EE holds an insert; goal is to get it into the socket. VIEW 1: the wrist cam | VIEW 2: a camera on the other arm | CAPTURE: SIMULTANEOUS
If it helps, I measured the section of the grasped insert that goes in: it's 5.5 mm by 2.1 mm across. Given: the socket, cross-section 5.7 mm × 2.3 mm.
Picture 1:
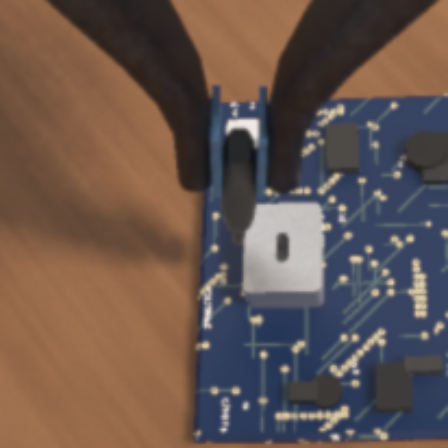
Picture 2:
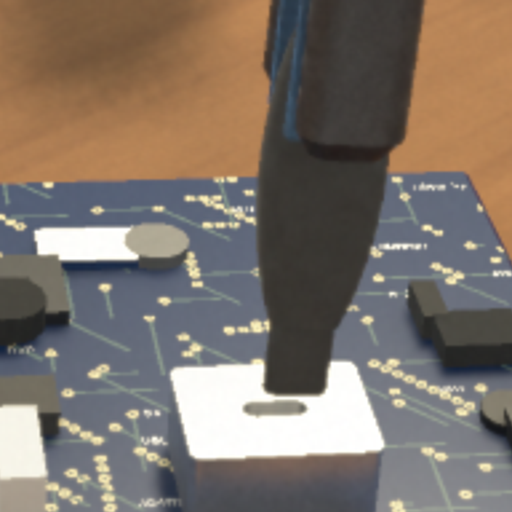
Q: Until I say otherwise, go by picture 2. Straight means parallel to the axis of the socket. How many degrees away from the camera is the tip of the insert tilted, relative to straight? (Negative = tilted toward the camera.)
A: -7.1°
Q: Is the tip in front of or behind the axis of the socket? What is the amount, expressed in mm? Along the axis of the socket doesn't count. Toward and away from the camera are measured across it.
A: 6.6 mm in front
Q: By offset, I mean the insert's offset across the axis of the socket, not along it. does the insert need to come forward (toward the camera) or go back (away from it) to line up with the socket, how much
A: back, 6.6 mm
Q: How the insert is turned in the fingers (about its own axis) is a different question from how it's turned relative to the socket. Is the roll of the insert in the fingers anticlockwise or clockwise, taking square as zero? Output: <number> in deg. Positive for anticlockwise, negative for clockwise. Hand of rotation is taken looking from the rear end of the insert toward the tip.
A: 0.0
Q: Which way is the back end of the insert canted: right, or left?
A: It's canted right.
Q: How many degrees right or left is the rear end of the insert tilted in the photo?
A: 1.9° right.
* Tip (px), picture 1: [239, 230]
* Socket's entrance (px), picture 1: [282, 246]
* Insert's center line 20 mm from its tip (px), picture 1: [239, 182]
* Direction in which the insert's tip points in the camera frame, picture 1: [0.00, 0.42, 0.91]
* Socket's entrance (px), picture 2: [275, 408]
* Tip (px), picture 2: [294, 390]
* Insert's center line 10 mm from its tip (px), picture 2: [308, 281]
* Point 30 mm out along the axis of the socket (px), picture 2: [302, 102]
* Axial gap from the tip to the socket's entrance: 6.6 mm
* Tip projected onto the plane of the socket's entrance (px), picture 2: [287, 455]
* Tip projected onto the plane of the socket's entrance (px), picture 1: [243, 247]
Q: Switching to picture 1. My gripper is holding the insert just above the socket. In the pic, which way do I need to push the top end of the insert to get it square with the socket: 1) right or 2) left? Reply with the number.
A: 2
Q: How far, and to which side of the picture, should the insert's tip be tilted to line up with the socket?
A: 5.5° to the right
